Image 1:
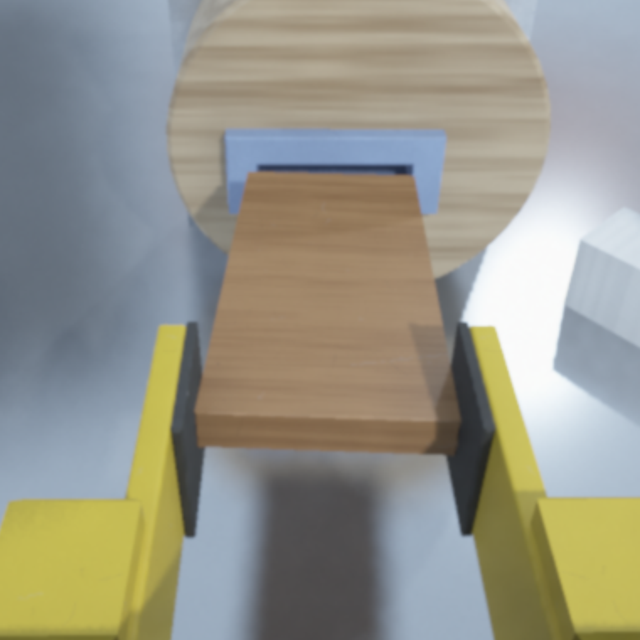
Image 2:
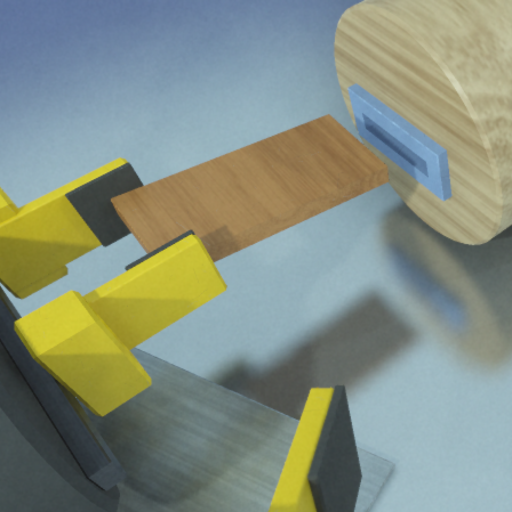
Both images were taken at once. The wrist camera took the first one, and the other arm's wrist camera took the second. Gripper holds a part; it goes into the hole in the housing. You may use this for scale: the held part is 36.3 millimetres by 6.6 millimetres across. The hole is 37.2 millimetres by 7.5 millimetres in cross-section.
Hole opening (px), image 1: (334, 177)
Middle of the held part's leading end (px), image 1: (330, 186)
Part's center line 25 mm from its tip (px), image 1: (329, 245)
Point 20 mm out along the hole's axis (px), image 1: (338, 226)
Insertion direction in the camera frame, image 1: [-0.01, -0.58, 0.81]
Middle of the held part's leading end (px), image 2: (358, 146)
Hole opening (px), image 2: (394, 144)
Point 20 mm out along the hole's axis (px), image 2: (349, 171)
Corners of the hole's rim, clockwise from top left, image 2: (362, 112), (426, 161), (428, 177), (365, 128)
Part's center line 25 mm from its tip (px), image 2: (294, 174)
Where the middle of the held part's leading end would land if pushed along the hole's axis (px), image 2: (389, 129)
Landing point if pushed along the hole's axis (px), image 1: (328, 156)

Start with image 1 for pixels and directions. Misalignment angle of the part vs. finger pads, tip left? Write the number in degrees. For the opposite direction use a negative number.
-3

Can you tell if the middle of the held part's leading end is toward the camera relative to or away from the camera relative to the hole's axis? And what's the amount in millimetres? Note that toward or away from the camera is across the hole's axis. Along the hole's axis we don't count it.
6 mm toward

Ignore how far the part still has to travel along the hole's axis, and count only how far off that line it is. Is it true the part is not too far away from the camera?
Yes

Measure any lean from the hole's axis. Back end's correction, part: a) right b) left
a

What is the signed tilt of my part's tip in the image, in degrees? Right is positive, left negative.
2°

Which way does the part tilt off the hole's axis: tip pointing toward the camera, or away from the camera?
Away

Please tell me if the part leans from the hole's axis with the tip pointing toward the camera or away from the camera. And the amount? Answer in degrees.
6° away

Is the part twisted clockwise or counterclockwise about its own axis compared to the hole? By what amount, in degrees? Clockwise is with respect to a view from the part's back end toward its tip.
0°

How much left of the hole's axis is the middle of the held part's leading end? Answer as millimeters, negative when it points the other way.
+1

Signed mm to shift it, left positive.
-1 mm
